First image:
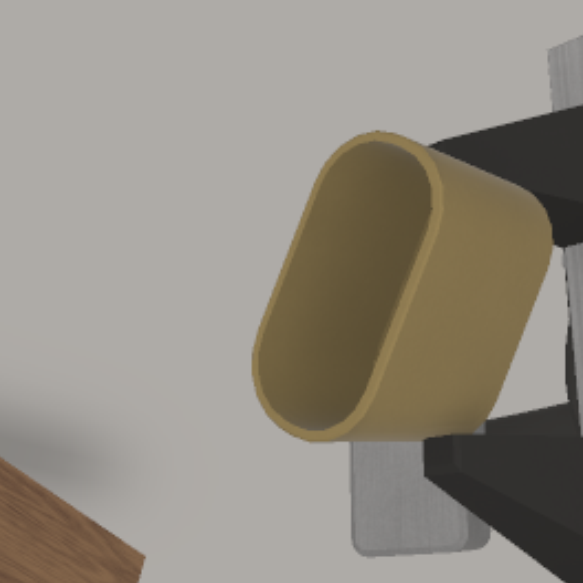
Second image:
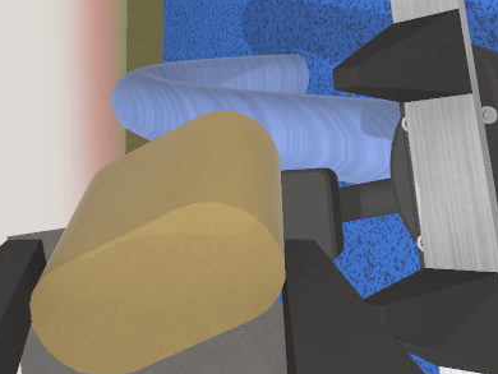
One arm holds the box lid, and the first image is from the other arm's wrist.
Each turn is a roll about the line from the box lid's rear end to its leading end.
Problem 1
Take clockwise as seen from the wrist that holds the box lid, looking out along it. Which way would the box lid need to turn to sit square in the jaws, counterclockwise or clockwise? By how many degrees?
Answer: Clockwise, 30°
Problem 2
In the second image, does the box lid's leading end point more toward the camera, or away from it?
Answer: Away
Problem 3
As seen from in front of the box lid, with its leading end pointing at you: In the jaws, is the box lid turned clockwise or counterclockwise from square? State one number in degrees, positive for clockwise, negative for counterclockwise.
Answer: +30
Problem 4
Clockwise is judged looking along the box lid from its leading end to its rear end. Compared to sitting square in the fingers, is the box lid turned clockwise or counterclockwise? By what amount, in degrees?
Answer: Clockwise, 30°
